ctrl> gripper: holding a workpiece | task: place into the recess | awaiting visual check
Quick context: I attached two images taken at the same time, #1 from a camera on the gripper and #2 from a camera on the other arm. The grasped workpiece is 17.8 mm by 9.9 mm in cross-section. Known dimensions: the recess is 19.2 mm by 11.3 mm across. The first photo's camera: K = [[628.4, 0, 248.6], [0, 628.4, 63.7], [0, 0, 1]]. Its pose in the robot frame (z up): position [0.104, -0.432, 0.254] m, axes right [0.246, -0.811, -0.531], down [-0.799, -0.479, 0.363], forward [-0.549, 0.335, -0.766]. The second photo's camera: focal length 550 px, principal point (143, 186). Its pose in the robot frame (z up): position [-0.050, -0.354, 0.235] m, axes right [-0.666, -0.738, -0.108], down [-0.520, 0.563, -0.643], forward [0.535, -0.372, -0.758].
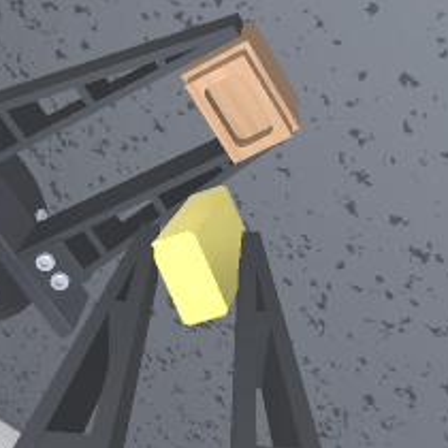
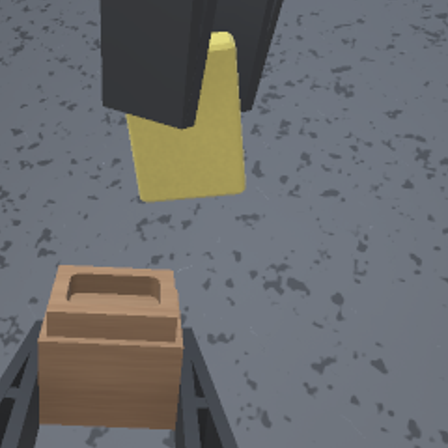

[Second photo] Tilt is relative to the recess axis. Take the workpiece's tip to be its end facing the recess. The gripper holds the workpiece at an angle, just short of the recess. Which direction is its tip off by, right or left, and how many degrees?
Right, 11 degrees
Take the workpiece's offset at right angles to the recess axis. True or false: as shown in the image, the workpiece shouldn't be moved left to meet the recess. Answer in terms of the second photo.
False
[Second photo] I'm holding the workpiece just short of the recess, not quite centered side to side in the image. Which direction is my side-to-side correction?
Leftward.
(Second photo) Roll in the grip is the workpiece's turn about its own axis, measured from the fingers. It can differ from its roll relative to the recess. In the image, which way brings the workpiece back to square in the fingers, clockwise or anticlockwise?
clockwise
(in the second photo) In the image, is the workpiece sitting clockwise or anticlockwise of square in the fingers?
anticlockwise
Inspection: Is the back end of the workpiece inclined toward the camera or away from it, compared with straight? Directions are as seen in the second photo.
The back end is inclined 4° toward the camera.
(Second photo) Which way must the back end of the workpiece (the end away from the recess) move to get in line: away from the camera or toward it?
Away from the camera
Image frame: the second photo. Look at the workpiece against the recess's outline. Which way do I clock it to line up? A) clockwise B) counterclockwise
B
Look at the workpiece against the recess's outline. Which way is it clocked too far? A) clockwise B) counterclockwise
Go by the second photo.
A
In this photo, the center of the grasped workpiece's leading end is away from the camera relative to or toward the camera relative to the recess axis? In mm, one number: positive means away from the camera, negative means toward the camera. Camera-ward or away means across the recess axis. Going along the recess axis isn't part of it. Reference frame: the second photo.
-9
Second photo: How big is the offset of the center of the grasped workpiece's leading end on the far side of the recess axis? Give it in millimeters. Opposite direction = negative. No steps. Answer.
-9
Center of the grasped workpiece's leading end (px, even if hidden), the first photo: (222, 224)
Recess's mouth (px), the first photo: (238, 111)
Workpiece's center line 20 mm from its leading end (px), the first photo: (195, 268)
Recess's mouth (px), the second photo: (114, 289)
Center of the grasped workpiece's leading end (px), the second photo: (192, 187)
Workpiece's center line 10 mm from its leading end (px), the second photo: (186, 133)
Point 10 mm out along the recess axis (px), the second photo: (116, 247)
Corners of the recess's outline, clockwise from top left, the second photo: (71, 272), (159, 277), (161, 307), (64, 302)
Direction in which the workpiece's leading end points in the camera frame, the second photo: [0.15, 0.89, 0.44]
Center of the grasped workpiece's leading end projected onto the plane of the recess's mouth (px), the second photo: (180, 319)
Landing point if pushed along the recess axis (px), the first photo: (233, 166)
